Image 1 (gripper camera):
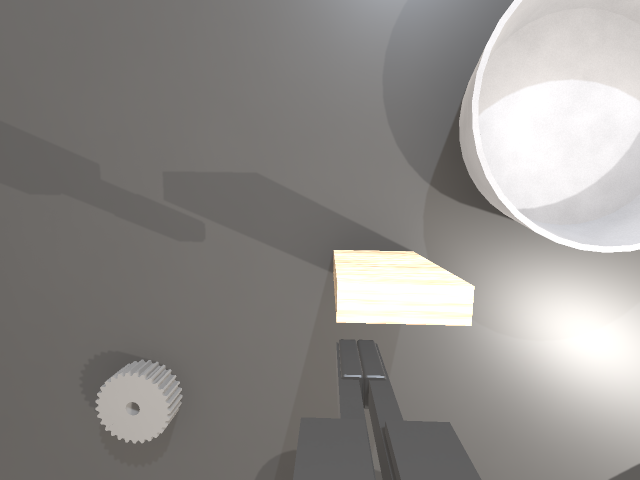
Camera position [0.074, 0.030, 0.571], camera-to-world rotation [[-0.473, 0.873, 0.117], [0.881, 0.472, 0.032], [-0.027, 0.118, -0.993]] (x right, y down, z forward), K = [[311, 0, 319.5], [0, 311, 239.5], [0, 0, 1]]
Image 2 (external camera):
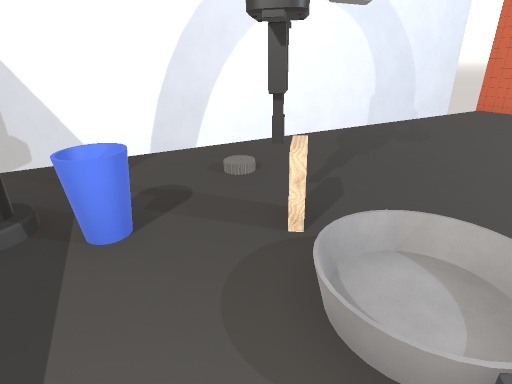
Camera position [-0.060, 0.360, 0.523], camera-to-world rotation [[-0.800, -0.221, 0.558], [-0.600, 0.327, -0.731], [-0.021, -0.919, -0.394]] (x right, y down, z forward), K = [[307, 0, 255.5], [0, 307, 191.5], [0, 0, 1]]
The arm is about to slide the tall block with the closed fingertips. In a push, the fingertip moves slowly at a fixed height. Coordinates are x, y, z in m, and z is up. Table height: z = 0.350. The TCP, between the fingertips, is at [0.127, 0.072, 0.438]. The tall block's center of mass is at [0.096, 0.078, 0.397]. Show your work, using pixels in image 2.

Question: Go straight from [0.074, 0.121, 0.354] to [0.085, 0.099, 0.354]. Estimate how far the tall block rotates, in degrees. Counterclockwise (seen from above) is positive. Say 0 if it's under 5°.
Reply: Center of mass: [298, 182]
Path: [294, 238] to [295, 226]
The line of the push goes through the center of mass.
That leaves almost no lever to turn it.
Answer: 0
